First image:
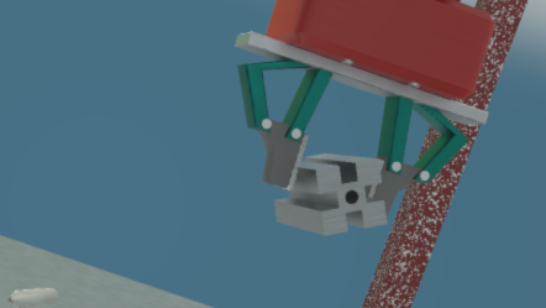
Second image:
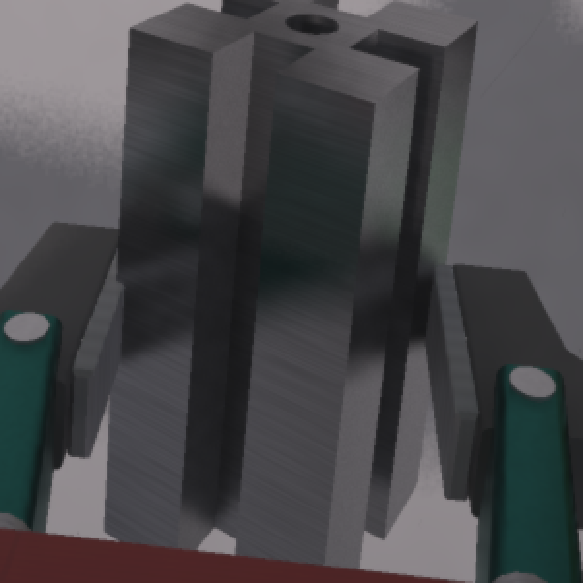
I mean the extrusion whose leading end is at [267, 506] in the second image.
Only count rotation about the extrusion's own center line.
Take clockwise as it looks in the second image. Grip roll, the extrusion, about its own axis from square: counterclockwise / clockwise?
clockwise
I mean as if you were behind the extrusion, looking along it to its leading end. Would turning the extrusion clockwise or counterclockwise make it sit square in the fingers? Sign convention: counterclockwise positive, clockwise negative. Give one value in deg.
27
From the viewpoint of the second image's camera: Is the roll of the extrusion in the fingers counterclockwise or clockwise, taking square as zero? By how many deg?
clockwise, 27°
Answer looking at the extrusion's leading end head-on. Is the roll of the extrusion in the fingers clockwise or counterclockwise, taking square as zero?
counterclockwise
